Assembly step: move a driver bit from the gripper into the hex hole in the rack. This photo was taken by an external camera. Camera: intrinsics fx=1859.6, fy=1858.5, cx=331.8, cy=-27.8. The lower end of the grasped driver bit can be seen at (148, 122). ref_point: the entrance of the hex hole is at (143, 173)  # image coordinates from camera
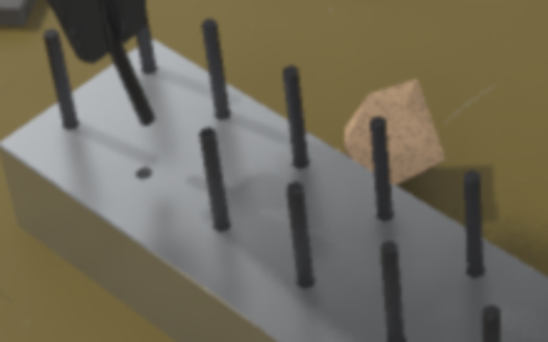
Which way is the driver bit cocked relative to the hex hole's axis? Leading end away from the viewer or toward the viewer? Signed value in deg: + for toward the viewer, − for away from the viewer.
14.8
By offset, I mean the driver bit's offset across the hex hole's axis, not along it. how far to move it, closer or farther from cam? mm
closer, 2.5 mm
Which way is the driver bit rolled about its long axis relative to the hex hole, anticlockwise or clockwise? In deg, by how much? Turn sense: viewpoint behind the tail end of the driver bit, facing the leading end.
Hard to tell from this view: probably between 22.0° clockwise and 29.0° anticlockwise. I'd look again from closer, or from another side.
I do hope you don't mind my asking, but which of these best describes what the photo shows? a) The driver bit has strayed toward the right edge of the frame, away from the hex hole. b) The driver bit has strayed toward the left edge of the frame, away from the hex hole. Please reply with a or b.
a
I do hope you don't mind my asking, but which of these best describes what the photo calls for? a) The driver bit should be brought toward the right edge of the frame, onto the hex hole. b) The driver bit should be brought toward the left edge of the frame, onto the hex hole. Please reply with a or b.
b
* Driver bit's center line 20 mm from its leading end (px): (117, 51)
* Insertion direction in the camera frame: [0.07, 0.78, 0.62]
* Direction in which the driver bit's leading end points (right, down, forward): [0.32, 0.85, 0.42]
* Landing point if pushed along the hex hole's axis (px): (156, 163)
